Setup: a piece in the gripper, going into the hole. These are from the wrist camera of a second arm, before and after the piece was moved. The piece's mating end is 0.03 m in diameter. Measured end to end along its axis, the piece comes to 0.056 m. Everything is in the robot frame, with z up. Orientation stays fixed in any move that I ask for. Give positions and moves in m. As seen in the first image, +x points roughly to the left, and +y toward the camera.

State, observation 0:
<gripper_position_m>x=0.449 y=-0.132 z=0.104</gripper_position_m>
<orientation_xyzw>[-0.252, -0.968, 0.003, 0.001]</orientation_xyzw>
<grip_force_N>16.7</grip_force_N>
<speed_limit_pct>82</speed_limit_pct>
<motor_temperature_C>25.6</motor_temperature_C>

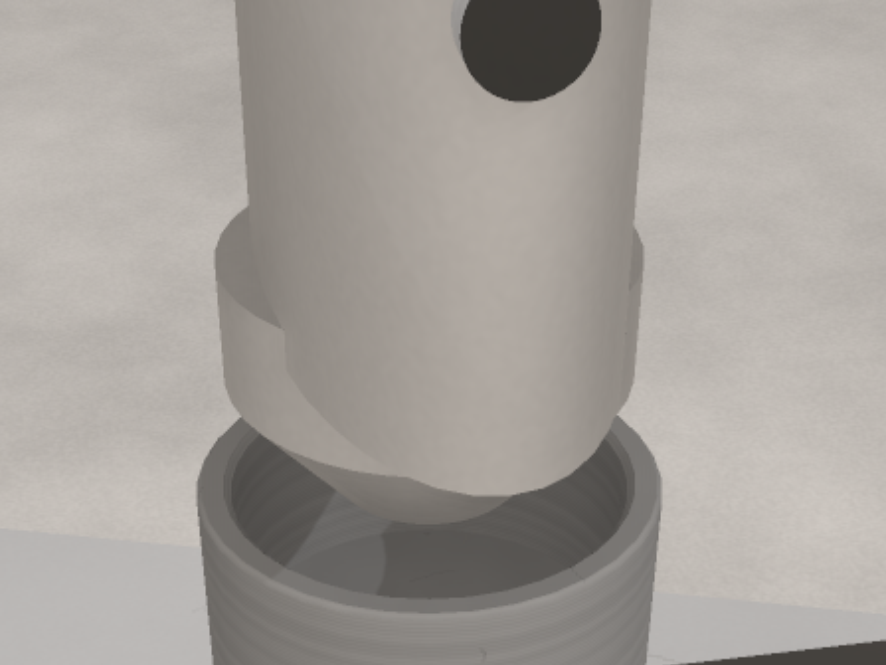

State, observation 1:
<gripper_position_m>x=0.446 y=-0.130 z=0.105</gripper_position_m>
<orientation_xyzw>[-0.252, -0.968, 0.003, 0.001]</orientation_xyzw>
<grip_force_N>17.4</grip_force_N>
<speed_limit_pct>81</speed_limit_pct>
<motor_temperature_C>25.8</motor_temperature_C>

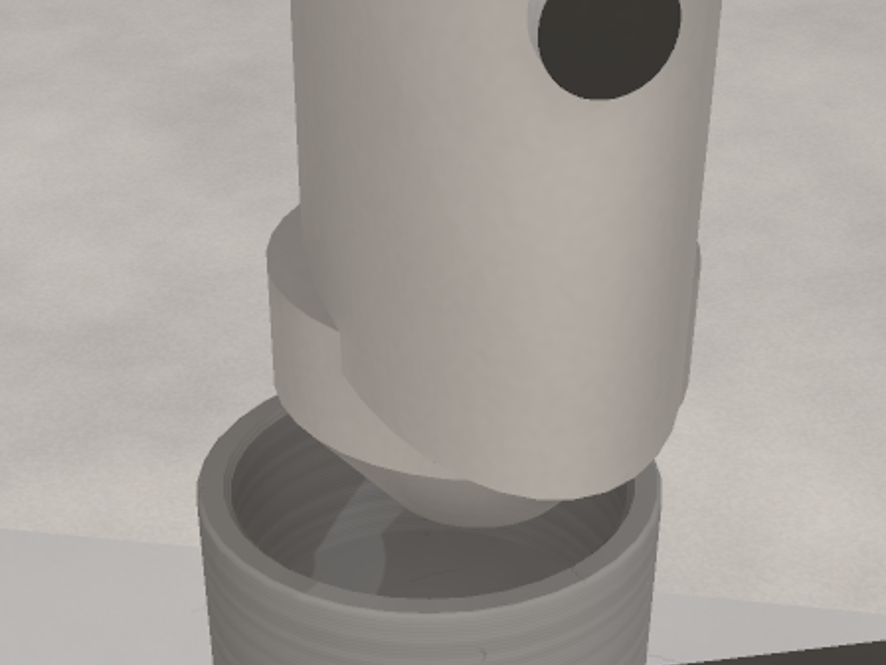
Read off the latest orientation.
[-0.252, -0.968, 0.003, 0.001]
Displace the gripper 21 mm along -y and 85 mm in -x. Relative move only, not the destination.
x=-0.085 y=-0.021 z=0.000
